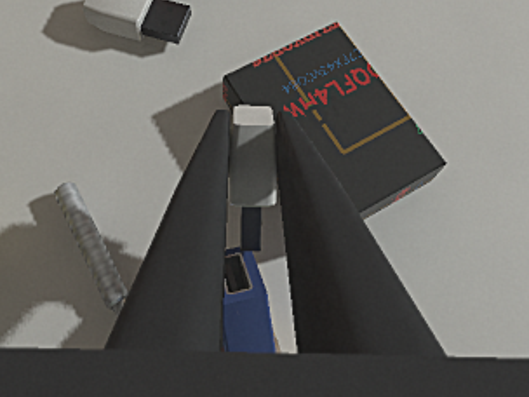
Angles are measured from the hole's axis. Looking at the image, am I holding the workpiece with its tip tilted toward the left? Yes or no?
Yes
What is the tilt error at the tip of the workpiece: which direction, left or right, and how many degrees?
Left, 9°
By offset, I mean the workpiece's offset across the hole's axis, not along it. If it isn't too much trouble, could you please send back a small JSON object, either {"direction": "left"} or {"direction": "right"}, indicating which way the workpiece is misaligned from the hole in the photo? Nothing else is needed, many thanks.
{"direction": "right"}
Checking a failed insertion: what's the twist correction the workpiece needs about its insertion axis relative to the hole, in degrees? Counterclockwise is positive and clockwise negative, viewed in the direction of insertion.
11°
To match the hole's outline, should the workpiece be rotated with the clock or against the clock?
against
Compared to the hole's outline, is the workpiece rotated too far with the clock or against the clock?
with
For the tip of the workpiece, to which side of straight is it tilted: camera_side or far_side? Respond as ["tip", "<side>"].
["tip", "camera_side"]
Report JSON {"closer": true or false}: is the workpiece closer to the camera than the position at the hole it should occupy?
{"closer": false}
